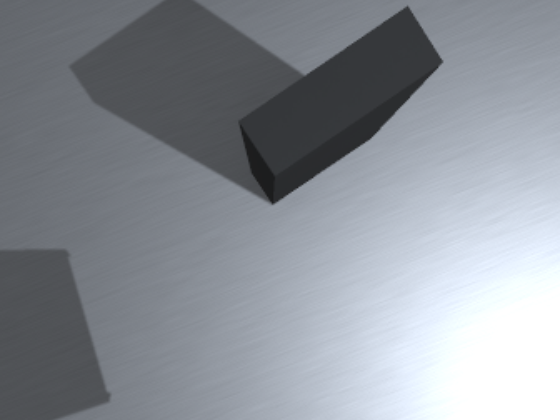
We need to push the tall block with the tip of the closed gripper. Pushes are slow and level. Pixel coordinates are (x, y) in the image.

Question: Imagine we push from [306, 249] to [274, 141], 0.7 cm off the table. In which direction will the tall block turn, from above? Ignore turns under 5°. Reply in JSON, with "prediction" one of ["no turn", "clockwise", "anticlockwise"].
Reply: {"prediction": "clockwise"}
